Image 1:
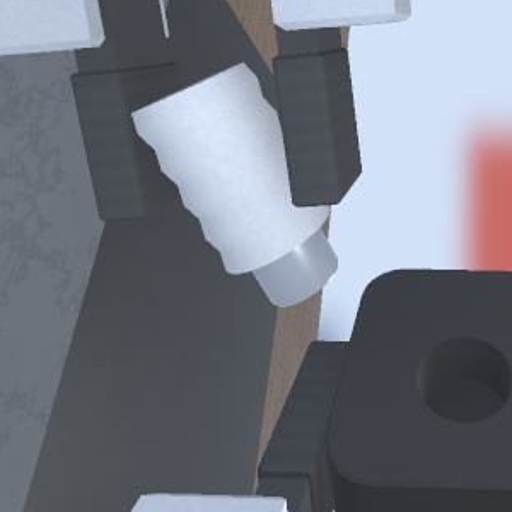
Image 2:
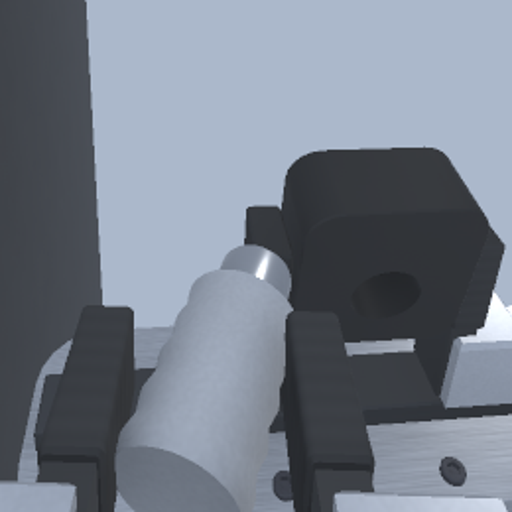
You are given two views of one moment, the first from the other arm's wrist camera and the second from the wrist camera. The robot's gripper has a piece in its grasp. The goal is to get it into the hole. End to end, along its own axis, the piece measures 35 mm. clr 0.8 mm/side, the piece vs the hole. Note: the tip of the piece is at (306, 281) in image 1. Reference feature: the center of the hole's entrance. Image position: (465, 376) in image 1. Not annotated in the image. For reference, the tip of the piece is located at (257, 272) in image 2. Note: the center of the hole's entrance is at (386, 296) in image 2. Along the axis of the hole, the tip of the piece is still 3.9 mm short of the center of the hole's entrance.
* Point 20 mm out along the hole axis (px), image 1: (468, 259)
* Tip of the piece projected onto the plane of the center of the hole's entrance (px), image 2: (254, 252)

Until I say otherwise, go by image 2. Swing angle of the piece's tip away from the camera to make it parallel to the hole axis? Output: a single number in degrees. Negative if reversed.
-13

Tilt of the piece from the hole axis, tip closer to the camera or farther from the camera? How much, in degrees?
Farther, 13°
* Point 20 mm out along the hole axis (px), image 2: (429, 409)
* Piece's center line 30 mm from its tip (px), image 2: (190, 454)
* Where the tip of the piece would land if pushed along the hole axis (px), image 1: (308, 299)

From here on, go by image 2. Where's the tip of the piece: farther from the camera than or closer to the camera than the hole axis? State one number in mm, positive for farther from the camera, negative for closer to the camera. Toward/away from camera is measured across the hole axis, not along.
-20.4

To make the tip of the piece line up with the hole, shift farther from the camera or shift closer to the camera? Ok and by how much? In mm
Farther, 20.4 mm

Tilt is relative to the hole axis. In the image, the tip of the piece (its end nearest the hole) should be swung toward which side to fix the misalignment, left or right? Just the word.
left

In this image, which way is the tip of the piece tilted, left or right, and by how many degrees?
Right, 21 degrees

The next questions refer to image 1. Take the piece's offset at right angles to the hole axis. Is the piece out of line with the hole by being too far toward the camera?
No

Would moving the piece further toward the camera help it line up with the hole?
Yes
